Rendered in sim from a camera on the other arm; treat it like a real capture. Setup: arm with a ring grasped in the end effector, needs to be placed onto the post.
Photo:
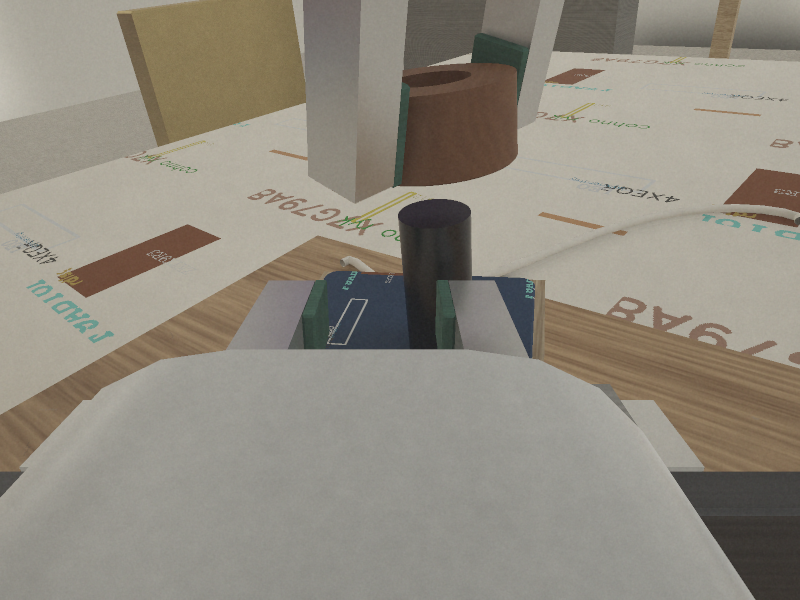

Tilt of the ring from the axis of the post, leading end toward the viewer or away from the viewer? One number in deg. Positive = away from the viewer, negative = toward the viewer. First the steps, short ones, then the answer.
Leading end at (436, 159)
10 mm back along its center line: (432, 111)
If it were straight, that would be at (434, 111)
The difference has a component of 0.4 px away from the viewer
At about 1.22 px/mm, that's 0.4 / 1.22 = 0.3 mm
Its back end leans asin(0.3 / 10) = 2° that way, so its leading end points toward the viewer
Answer: -2
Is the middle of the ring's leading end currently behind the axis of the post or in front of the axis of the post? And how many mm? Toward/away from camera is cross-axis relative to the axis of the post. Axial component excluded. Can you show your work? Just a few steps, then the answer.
Leading end at (436, 159), post at (434, 212)
Gap along the axis ≈ 11.4 mm
Pushed straight on, it lands at (438, 209)
Its miss has a component of 3.2 px away from the viewer
Scale that way ≈ 1.8 px/mm
Offset = 3.2 / 1.8 = 1.8 mm
Answer: 1.8 mm behind
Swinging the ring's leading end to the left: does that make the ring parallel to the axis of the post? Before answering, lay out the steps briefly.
Leading end at (436, 159)
10 mm back along its center line: (432, 111)
If it were straight, that would be at (434, 111)
The difference has a component of 1.9 px to the left
At about 4.93 px/mm, that's 1.9 / 4.93 = 0.4 mm
Its back end leans asin(0.4 / 10) = 2° that way, so its leading end points to the right
Answer: yes
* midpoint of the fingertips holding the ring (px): (434, 148)
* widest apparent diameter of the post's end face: 73 px
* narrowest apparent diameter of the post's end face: 29 px
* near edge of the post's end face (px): (434, 228)
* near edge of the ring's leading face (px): (438, 185)
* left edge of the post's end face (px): (397, 215)
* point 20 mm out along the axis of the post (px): (429, 121)
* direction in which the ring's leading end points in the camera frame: [0.12, 0.86, 0.50]
